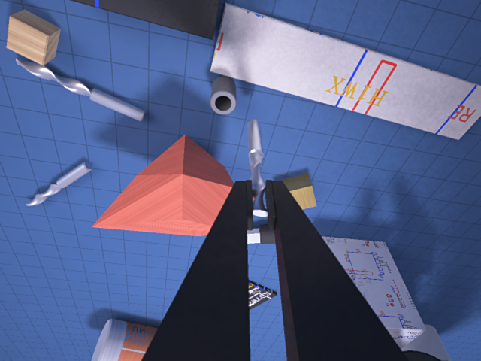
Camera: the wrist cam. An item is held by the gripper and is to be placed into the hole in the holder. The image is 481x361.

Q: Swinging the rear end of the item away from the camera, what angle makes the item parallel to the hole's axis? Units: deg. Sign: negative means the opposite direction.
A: 1

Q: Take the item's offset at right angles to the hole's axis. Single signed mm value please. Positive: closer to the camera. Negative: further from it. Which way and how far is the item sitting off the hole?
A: -12

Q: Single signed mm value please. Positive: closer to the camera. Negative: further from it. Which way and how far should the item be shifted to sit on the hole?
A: 12
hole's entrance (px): (223, 103)
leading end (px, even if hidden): (253, 124)
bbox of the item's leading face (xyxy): [248, 119, 259, 129]
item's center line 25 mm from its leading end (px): (255, 150)
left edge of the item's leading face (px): (248, 124)
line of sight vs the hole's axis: 27°
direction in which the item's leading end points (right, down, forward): [0.00, -0.64, 0.77]
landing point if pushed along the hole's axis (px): (253, 122)
